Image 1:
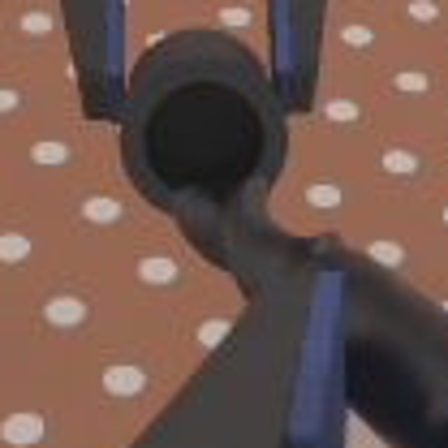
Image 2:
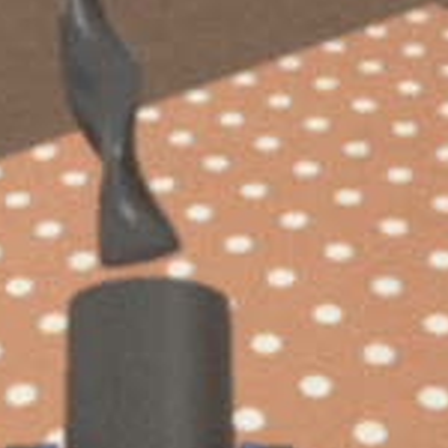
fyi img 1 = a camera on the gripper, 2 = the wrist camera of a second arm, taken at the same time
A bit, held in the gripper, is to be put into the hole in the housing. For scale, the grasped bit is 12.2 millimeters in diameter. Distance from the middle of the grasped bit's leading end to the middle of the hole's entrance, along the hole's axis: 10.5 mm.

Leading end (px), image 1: (216, 203)
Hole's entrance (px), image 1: (204, 140)
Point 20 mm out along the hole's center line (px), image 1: (208, 170)
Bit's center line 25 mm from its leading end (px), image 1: (267, 247)
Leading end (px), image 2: (141, 256)
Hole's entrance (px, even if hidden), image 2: (149, 308)
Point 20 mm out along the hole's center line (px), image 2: (149, 177)
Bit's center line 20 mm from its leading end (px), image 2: (115, 137)
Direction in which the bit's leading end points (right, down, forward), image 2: [0.20, 0.92, -0.34]
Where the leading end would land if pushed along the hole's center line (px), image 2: (141, 325)
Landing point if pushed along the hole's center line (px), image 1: (213, 186)
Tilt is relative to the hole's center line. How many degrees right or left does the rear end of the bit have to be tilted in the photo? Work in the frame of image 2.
12° right.
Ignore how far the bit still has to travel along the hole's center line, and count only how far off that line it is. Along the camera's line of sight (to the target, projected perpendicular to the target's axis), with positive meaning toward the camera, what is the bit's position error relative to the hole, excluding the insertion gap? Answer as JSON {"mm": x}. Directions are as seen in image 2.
{"mm": -6}
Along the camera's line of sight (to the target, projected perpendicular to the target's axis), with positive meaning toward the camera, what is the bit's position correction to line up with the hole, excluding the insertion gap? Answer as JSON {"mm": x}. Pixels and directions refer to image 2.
{"mm": 6}
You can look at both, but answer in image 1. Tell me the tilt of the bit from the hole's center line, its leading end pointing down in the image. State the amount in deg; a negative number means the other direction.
0
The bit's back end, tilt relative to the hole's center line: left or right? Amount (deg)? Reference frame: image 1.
12 degrees right
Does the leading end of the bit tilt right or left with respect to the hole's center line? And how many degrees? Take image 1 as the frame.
12 degrees left
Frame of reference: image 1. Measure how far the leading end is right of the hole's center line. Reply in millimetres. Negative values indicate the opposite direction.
1
